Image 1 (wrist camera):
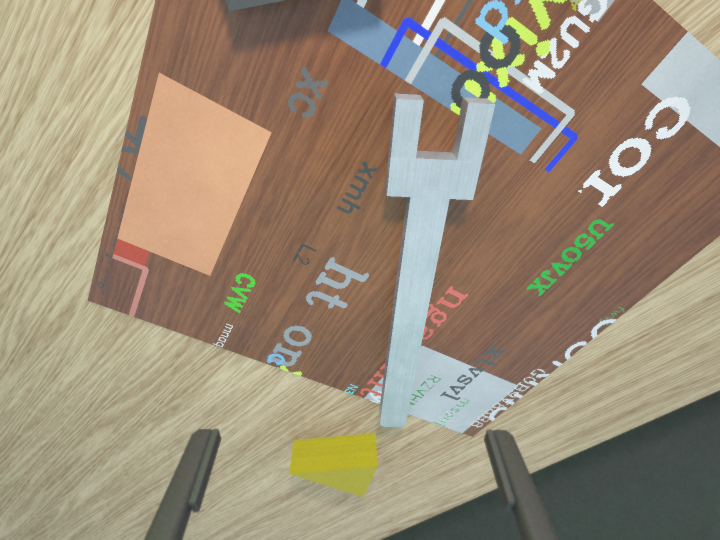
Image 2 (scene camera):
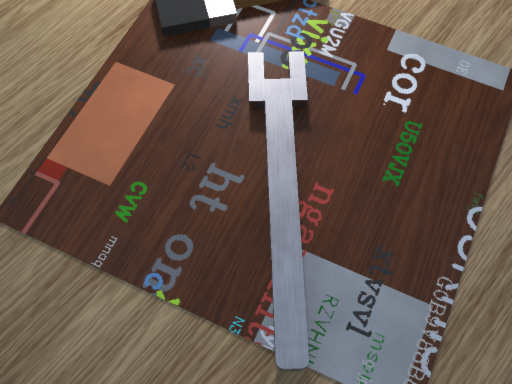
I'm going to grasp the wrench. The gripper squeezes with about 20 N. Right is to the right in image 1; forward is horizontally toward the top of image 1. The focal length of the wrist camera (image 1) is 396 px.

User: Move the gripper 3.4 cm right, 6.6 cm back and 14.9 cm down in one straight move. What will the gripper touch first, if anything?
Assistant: Nothing

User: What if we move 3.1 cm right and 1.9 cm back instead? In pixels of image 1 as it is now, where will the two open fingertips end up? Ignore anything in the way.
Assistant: [326, 466] and [567, 466]

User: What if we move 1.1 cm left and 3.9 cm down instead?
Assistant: [221, 340] and [429, 341]

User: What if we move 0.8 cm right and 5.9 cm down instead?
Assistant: [279, 306] and [467, 307]

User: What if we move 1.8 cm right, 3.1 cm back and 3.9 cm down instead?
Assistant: [302, 392] and [488, 393]
